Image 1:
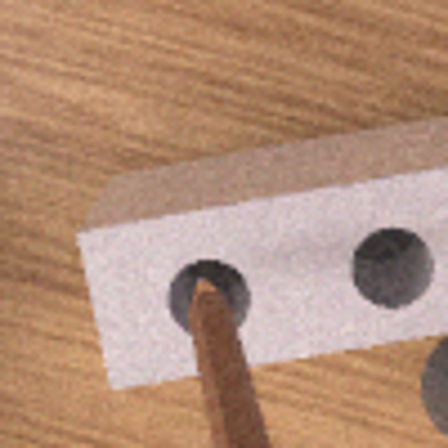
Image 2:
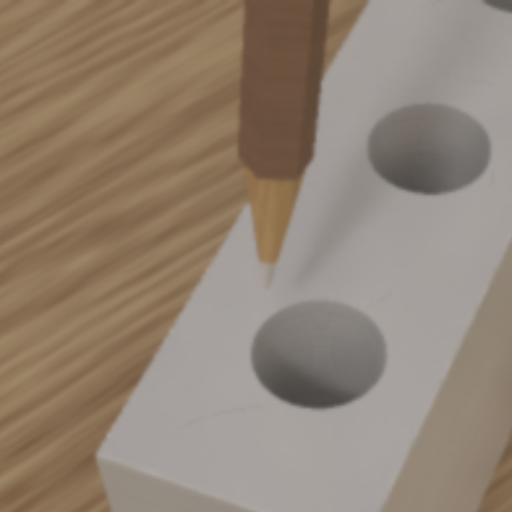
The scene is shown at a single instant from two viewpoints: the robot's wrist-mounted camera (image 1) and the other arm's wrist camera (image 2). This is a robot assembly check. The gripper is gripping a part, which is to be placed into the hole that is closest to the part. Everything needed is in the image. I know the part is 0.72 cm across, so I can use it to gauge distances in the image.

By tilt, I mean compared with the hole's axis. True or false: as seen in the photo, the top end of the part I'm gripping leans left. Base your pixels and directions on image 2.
False

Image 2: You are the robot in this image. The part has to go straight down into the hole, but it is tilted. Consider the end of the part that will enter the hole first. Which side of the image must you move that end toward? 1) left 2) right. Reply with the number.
2

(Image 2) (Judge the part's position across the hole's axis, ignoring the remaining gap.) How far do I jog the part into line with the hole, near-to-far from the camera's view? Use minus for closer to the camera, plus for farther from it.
-2.9 mm

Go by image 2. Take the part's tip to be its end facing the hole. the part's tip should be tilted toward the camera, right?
no

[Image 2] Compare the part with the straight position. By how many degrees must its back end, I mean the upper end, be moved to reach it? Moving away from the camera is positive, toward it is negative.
-4°
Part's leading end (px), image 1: [201, 278]
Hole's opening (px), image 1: [209, 299]
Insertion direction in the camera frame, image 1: [0.00, -0.32, 0.95]
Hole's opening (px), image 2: [319, 353]
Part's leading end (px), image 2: [265, 286]
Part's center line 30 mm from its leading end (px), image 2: [284, 40]
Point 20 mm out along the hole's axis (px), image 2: [312, 224]
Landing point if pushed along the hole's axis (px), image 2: [270, 335]
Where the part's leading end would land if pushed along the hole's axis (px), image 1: [204, 268]
